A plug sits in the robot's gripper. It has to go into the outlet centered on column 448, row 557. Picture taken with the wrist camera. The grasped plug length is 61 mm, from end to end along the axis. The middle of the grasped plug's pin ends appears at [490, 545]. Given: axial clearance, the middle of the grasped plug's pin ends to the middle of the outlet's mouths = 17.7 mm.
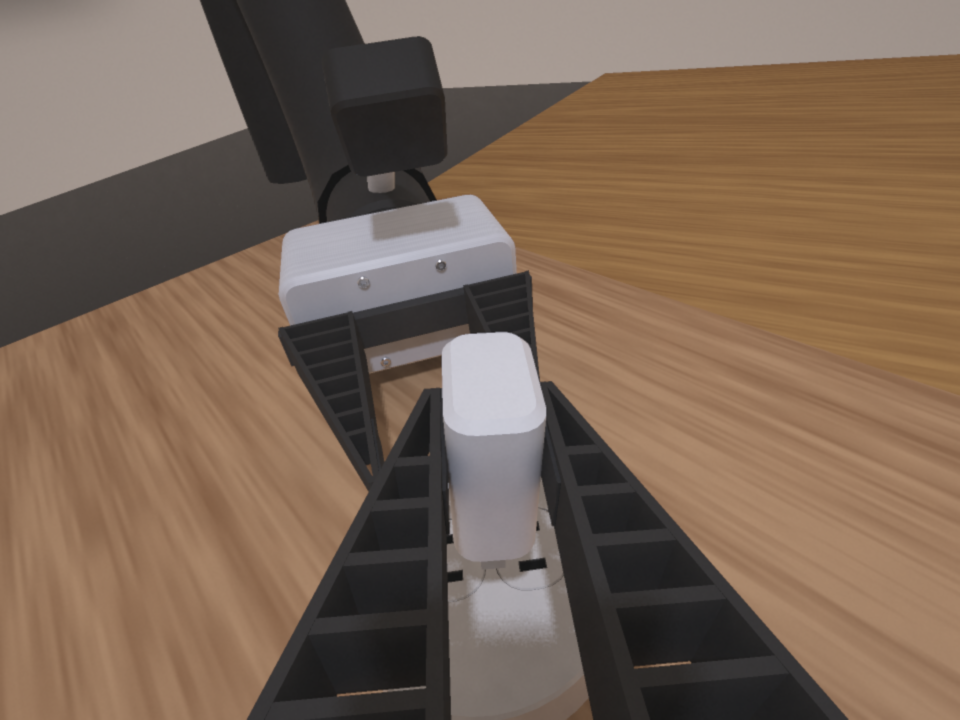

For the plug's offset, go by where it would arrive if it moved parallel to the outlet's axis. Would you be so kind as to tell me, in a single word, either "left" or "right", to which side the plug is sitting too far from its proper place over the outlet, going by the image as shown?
right

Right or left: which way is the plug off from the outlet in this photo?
It's off to the right.

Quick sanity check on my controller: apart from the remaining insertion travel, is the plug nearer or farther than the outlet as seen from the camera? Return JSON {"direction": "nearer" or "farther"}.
{"direction": "nearer"}

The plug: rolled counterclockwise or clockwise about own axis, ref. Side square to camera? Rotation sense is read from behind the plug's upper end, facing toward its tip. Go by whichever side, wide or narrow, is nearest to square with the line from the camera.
Counterclockwise

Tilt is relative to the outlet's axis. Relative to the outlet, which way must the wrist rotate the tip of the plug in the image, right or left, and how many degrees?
Right, 7 degrees

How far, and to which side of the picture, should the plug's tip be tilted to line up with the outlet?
7° to the right
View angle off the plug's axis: 32°
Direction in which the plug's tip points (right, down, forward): [0.01, 0.79, 0.61]
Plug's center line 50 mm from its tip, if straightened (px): [461, 413]
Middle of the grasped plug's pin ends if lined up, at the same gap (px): [438, 523]
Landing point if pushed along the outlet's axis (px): [498, 578]
